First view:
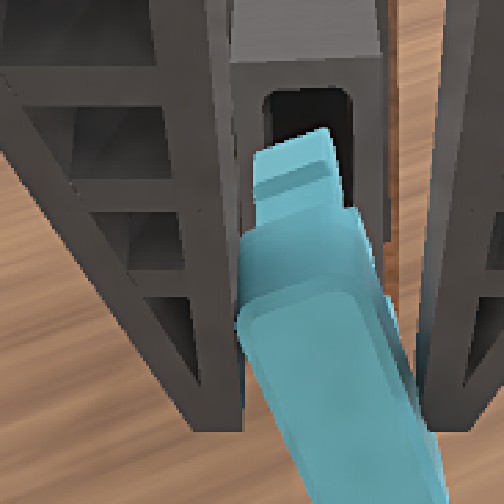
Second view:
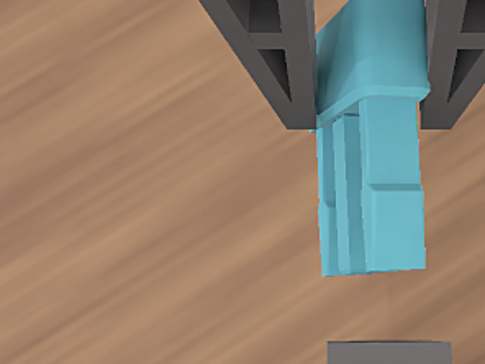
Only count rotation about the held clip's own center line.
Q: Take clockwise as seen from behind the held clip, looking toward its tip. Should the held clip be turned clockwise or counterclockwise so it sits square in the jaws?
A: Clockwise
